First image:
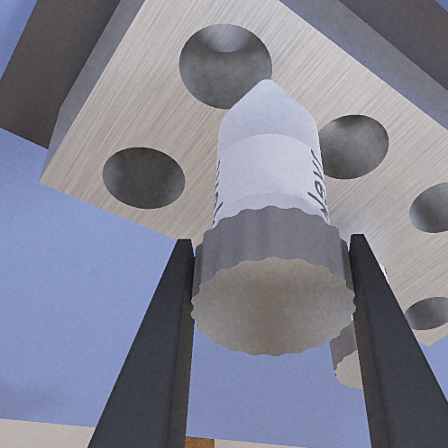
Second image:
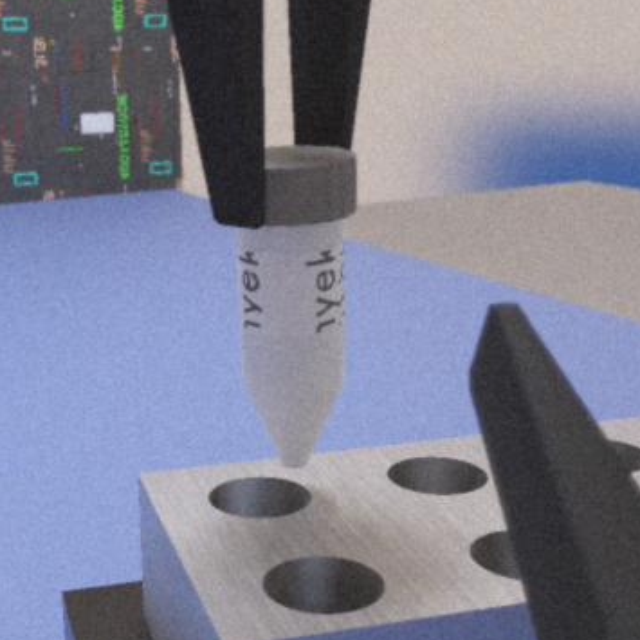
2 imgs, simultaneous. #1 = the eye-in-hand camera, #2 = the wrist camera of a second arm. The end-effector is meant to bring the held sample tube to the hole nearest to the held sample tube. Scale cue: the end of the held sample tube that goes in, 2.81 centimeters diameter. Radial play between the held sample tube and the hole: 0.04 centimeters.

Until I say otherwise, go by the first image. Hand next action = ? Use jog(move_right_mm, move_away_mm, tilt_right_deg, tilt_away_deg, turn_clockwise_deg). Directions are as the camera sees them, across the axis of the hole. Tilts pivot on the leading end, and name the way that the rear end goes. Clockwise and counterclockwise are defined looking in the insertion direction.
jog(-12.1, -3.9, 3, 0, 0)
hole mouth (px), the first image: (226, 69)
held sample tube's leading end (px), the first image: (267, 89)
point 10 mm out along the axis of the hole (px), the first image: (227, 86)
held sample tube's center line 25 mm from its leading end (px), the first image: (268, 137)
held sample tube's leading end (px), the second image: (295, 463)
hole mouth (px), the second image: (259, 496)
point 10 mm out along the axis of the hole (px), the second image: (259, 463)
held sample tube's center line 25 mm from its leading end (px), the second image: (293, 380)
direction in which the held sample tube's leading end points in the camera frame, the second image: [0.05, 0.94, 0.35]
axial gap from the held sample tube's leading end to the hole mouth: 0.67 cm
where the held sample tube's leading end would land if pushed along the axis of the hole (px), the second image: (295, 485)
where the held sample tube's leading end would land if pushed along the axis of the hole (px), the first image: (265, 78)
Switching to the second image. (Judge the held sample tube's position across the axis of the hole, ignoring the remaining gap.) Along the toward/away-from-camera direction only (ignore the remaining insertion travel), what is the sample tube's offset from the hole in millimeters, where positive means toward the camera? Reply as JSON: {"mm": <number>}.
{"mm": -7.9}
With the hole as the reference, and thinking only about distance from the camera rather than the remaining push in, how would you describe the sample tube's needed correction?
Closer to the camera
